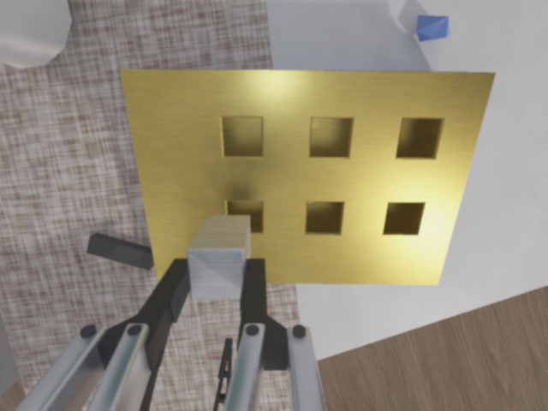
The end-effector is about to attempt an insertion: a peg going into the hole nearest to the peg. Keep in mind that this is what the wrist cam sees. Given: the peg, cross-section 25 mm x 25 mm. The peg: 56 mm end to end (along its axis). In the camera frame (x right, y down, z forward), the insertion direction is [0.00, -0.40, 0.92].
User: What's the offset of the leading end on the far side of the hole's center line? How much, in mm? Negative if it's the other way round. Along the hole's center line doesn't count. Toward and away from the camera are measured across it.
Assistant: -1.2

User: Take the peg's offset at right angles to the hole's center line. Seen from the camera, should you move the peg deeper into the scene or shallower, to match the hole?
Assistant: Deeper

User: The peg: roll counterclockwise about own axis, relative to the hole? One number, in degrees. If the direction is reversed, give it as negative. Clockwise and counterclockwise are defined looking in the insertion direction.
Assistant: 0

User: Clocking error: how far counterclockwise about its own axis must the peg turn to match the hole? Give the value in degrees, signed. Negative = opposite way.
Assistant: 0

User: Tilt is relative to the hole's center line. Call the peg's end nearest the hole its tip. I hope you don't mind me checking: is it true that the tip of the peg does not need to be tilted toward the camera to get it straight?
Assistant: No

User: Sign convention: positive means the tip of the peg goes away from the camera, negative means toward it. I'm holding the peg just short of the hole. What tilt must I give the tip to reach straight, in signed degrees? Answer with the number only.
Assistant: -10
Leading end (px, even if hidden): (230, 234)
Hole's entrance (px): (244, 218)
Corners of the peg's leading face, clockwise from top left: (210, 216), (248, 216), (249, 251), (212, 251)
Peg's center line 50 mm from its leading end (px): (218, 269)
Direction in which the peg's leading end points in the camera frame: [-0.03, -0.24, 0.97]
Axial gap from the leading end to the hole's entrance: 29.3 mm
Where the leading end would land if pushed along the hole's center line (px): (235, 214)
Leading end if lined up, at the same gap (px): (240, 238)
